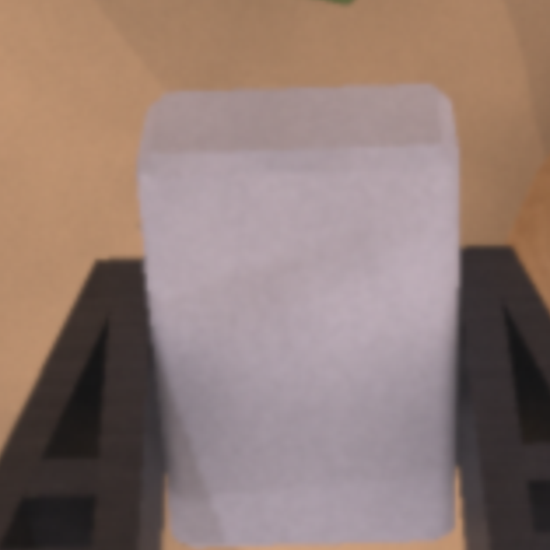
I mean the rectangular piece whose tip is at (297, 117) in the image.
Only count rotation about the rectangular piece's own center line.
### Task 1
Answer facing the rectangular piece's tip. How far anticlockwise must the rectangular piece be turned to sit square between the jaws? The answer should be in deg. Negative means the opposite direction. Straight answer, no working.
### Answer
1
